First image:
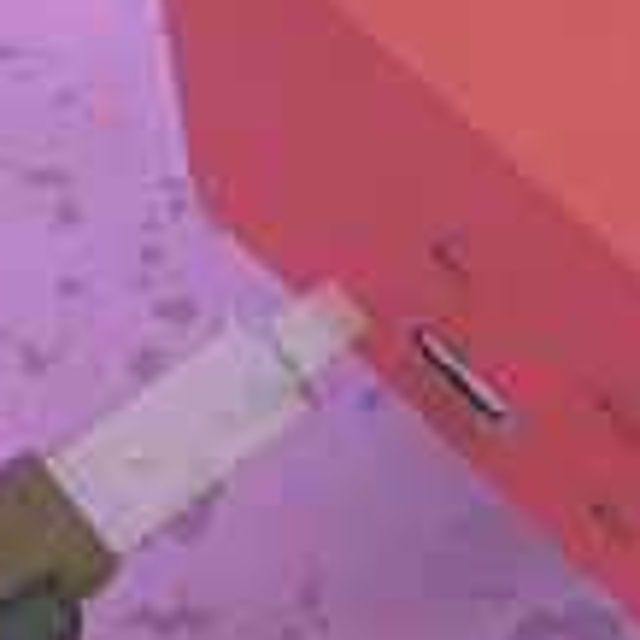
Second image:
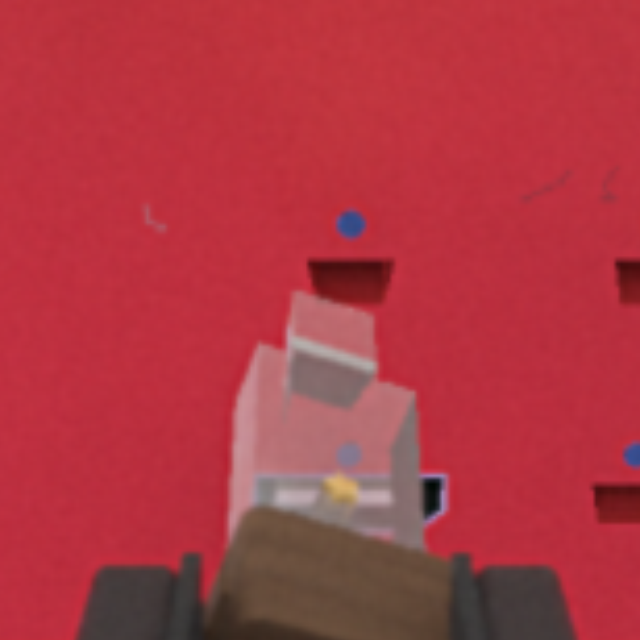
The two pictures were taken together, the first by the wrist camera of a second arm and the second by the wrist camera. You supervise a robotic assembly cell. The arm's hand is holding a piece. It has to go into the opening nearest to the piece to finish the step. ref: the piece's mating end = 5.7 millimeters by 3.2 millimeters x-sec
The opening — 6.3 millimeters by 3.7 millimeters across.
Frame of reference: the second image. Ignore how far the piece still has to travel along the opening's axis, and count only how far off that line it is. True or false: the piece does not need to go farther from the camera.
False

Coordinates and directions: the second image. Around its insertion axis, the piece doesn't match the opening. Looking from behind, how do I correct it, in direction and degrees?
Counter-clockwise by 20°

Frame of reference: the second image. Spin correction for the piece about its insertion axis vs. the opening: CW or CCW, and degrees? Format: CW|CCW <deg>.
CCW 20

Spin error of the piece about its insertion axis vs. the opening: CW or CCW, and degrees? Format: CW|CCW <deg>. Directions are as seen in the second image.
CW 20

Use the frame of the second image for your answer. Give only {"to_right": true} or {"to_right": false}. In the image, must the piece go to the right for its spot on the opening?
{"to_right": true}

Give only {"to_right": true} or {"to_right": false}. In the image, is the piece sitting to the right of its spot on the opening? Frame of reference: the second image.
{"to_right": false}

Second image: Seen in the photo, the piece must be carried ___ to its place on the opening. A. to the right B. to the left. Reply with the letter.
A
